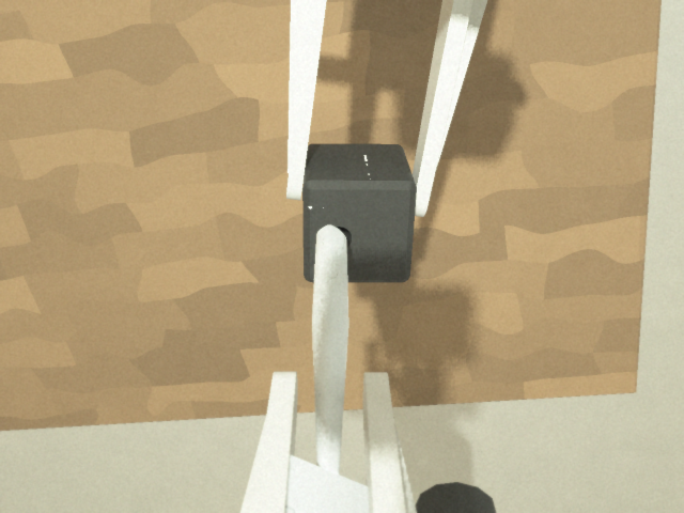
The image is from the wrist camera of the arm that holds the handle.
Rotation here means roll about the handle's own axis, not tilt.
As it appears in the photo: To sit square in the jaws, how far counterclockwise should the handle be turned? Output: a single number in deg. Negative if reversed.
31

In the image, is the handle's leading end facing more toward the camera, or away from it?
Away

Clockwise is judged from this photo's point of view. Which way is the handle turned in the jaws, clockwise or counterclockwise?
Clockwise
